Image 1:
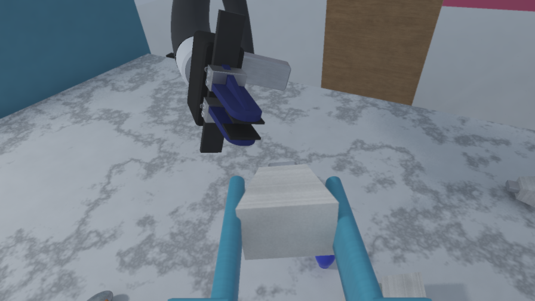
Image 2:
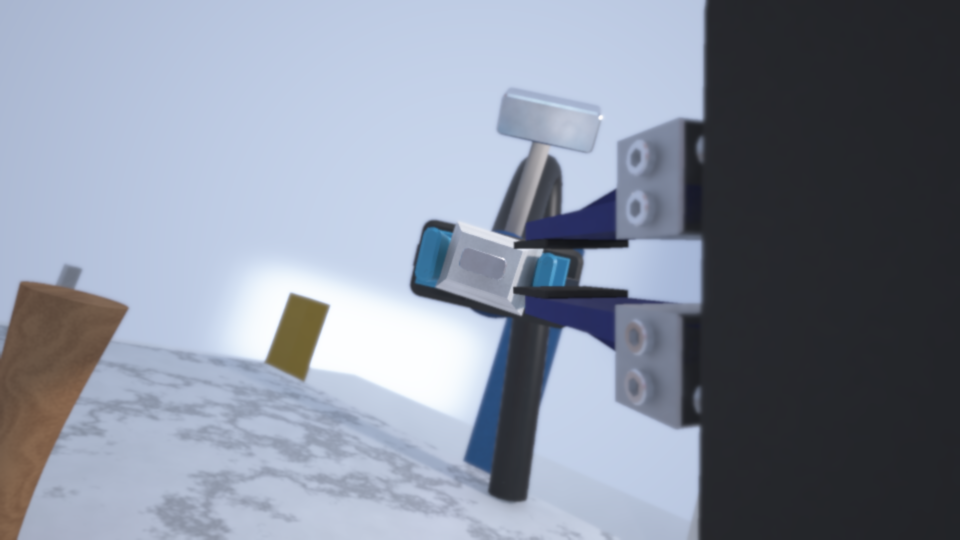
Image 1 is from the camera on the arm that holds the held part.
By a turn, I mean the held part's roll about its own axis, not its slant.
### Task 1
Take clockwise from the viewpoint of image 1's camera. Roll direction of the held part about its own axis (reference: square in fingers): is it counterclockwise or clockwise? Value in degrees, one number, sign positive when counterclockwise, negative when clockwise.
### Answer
5.4
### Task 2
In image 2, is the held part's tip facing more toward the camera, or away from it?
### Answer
toward
